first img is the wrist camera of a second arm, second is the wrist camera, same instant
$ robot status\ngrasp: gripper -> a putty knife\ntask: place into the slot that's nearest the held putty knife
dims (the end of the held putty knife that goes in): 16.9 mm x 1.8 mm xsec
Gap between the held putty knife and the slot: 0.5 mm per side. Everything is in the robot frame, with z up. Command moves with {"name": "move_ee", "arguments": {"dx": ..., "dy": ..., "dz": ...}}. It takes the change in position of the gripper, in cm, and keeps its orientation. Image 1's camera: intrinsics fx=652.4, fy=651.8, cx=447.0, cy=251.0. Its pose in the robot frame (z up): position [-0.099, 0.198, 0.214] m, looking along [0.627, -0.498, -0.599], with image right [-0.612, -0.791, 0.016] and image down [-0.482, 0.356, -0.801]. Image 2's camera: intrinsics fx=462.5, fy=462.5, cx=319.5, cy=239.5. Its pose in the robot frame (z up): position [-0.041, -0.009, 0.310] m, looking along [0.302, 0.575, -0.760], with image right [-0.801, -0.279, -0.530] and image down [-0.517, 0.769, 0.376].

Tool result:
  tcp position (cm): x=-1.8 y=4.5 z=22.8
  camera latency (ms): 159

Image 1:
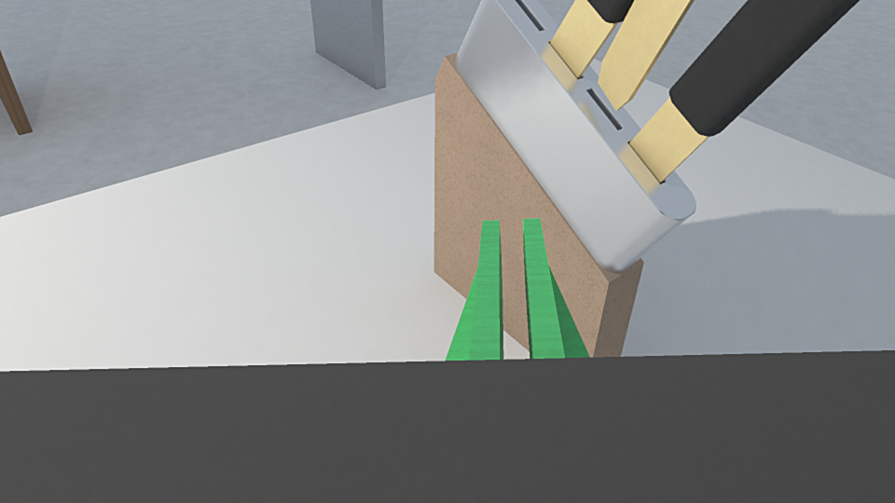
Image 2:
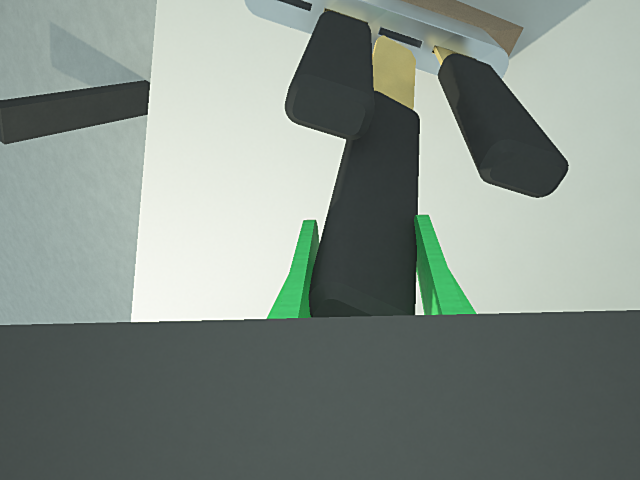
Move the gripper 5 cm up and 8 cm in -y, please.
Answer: {"name": "move_ee", "arguments": {"dx": 0.0, "dy": -8.0, "dz": 5.0}}
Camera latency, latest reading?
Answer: 159 ms
